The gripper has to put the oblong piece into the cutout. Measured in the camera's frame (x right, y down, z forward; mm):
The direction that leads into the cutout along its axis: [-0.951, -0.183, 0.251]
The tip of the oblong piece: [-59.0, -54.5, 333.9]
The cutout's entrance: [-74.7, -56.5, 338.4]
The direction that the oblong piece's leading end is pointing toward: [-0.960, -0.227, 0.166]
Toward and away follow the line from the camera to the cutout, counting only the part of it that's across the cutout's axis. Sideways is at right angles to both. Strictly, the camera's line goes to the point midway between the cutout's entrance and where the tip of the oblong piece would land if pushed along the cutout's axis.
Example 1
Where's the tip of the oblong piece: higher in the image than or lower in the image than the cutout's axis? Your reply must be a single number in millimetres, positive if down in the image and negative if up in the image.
-1.1
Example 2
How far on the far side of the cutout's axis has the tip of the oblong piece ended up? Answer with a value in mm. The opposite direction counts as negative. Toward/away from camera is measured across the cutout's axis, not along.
-0.2
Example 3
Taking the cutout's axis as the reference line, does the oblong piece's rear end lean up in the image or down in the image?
Down
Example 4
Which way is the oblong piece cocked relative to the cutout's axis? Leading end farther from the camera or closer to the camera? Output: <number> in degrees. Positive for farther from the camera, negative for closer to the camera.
-4.6
